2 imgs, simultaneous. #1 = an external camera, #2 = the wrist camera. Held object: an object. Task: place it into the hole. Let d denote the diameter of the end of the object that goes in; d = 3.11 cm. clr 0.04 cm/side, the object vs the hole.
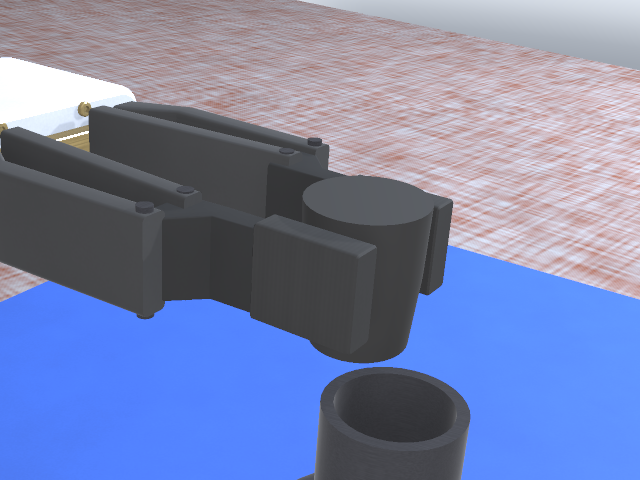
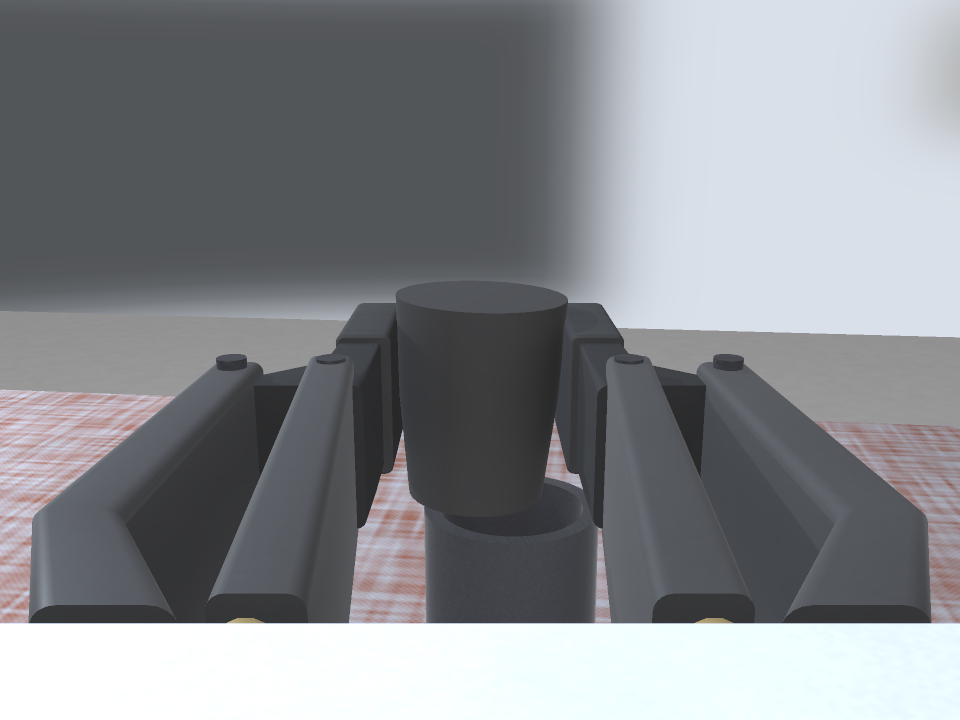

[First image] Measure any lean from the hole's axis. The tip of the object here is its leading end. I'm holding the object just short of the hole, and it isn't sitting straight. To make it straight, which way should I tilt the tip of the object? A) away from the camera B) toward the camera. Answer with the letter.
B
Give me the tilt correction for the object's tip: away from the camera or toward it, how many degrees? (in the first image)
Toward the camera, 2°
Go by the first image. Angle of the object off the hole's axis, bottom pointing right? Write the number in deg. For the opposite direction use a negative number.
1
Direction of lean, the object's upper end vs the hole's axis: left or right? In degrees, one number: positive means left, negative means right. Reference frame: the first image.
1
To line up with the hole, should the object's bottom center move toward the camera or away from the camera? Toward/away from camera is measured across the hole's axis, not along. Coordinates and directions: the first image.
toward
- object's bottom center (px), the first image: [357, 336]
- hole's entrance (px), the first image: [395, 405]
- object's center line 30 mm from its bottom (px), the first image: [365, 234]
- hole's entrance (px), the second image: [511, 505]
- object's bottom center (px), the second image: [475, 489]
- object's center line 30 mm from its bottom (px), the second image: [480, 345]
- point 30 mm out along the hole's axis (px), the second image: [512, 376]
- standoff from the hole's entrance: 11 mm
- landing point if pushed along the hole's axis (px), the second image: [475, 538]
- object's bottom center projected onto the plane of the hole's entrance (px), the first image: [354, 371]
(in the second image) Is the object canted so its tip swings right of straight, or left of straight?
Left
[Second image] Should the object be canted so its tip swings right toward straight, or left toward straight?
Right
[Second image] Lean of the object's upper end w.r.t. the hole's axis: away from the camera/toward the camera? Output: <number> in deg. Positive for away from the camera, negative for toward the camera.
0
